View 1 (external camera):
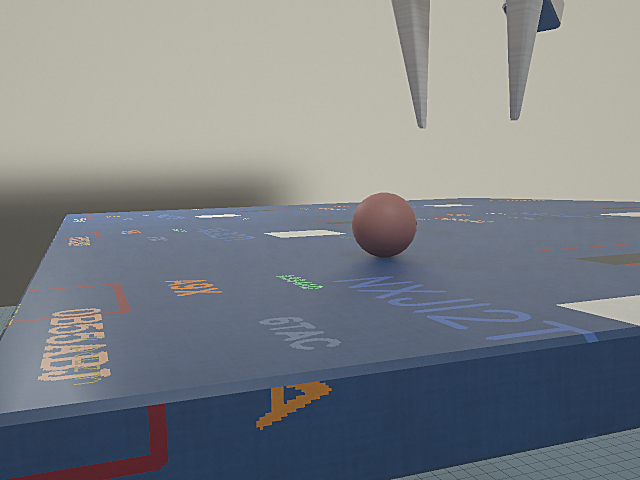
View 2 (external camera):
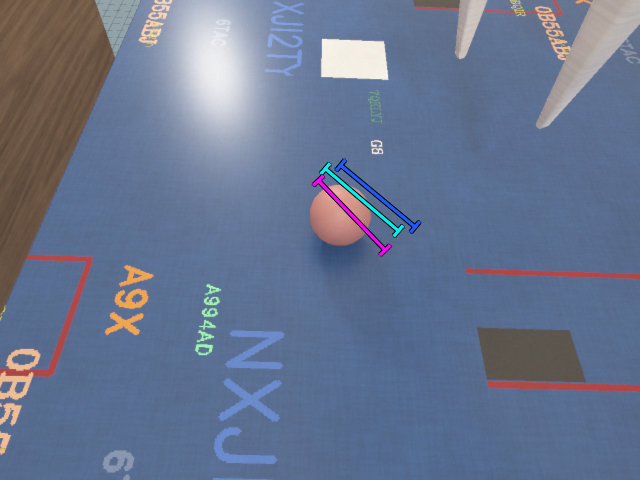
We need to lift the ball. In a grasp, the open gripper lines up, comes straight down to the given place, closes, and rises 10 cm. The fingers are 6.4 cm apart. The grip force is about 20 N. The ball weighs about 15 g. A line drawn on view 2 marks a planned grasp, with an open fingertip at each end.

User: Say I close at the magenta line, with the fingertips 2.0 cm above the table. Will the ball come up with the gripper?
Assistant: Yes.
